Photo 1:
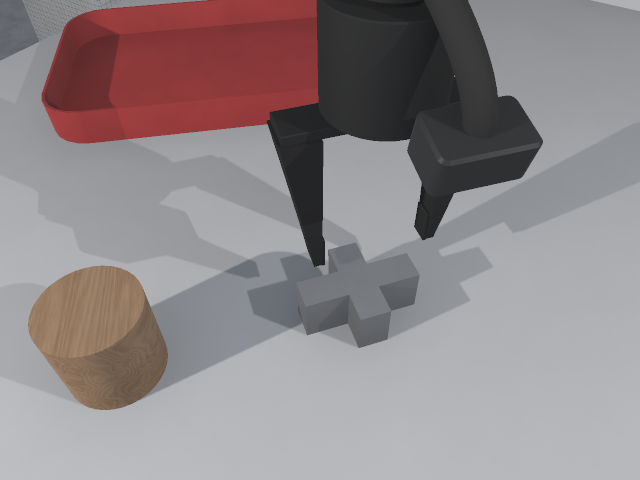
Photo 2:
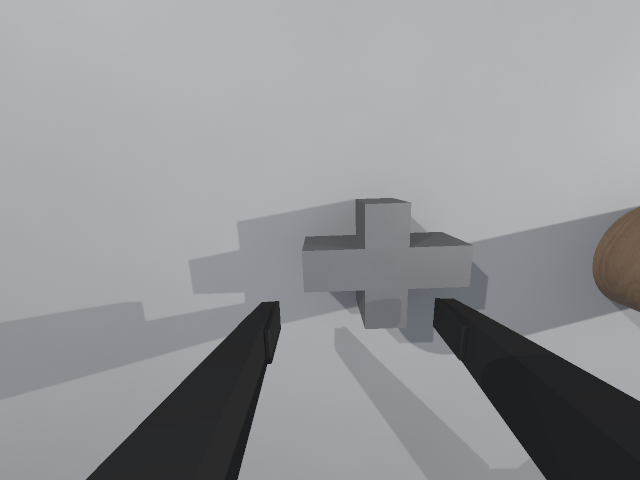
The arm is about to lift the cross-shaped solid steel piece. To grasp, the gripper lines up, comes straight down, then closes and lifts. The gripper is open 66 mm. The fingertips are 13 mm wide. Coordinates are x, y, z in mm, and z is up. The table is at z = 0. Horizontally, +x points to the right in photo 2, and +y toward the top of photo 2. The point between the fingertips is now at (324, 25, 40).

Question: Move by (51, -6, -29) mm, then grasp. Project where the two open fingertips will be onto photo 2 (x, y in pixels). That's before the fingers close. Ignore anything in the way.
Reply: (381, 298) and (503, 295)

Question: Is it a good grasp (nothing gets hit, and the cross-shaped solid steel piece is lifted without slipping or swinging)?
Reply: No.

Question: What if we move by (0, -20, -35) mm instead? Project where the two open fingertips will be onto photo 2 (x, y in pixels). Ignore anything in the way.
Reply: (290, 317) and (404, 314)

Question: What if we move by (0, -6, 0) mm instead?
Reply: (280, 326) and (432, 324)

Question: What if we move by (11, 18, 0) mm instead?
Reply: (304, 275) and (463, 272)

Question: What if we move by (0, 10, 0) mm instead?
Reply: (279, 294) and (435, 291)
